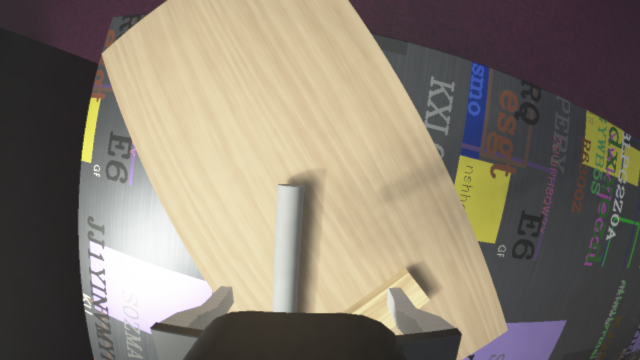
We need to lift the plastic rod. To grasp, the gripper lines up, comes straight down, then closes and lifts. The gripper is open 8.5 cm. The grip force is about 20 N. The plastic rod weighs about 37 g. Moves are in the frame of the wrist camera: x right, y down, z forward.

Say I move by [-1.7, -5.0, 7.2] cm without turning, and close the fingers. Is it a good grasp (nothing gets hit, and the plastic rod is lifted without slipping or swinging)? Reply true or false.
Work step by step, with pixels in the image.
Open fingertips: [236, 198] and [346, 197]
Their height above the table: 0.9 cm
Way in: clear.
The fingers overlap it by 1.1 cm from their tips.
Width at the pads: 2.0 cm
Once gripped, the pads press on it about 5° from head-on.
Weight: about 37 g
Center of mass: [286, 266], 5.5 cm horizontally from the middle of where it's gripped
The pads can hold that.
Answer: true
